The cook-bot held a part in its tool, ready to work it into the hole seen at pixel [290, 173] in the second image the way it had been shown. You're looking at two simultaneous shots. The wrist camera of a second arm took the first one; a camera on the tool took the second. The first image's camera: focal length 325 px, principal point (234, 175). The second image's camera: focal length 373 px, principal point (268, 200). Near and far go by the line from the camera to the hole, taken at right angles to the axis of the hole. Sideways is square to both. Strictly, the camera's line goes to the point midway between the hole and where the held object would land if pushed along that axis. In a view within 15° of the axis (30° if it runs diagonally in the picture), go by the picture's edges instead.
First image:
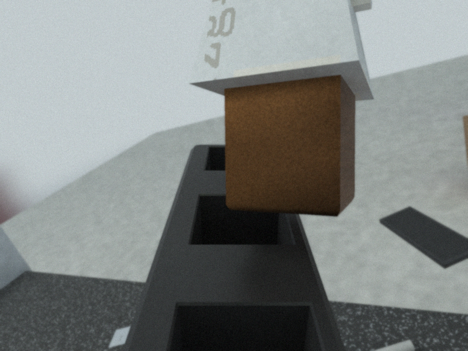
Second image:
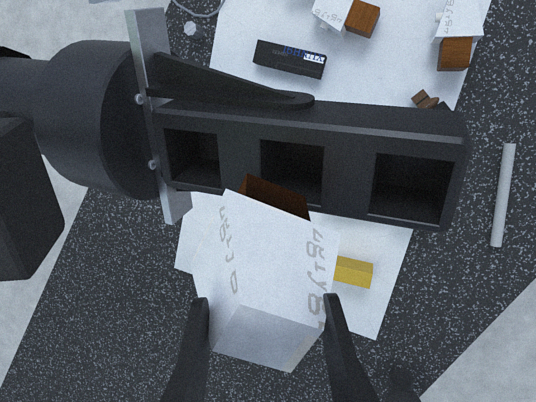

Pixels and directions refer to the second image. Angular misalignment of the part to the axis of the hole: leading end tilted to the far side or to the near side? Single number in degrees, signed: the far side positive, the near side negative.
12
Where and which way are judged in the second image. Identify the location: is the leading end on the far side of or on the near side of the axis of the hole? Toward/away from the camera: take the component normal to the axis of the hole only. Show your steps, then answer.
The second image: leading end at (262, 208), hole at (290, 173)
The first image: leading end at (294, 205), hole at (240, 215)
Let g be the gap along the axis, d the offset away from the second image's camera, and s the offset to the right in the second image
s ≈ -0.9 mm
In the second image it looks 17.8 mm out along the axis: 0.52 g + 0.86 d + 0.01 s = 17.8
In the first image it looks 2.7 mm out along the axis: 0.85 g - 0.26 d + 0.46 s = 2.7
Solving: g = 8.4 mm, d = 15.6 mm
=> Far side
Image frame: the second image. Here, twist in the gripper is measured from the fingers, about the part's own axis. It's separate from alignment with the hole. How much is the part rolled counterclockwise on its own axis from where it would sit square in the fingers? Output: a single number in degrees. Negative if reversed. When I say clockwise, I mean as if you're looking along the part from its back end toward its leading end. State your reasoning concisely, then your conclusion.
Across its leading end, its midline runs from (235, 197) to (289, 218)
Square in the fingers, that would run from (233, 209) to (292, 207)
So it's rolled about 26° clockwise
=> -26
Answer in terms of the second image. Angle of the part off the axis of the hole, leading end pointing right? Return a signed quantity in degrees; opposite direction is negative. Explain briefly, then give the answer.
Leading end at (262, 208)
50 mm back along its center line: (265, 298)
If it were straight, that would be at (202, 293)
The difference has a component of 53.7 px right
At about 3.44 px/mm, that's 53.7 / 3.44 = 15.6 mm
Its back end leans asin(15.6 / 50) = 18° that way, so its leading end points left
=> -18
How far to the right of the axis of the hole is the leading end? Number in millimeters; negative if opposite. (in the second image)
-0.9
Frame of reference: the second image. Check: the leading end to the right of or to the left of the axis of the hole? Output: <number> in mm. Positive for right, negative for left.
-0.9
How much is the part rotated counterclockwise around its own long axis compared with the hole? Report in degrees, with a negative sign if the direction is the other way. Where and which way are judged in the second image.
-26
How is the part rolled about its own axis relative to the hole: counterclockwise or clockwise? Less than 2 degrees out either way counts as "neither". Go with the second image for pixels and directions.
Clockwise
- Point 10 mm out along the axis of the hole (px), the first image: (241, 183)
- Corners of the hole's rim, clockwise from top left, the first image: (200, 194), (280, 194), (293, 243), (190, 243)
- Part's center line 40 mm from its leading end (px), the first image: (294, 38)
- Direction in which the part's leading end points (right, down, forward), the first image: [0.01, 1.00, 0.06]
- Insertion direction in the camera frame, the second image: [0.35, -0.49, 0.80]
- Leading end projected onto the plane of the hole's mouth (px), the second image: (270, 198)
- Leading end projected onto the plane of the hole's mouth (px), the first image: (292, 234)
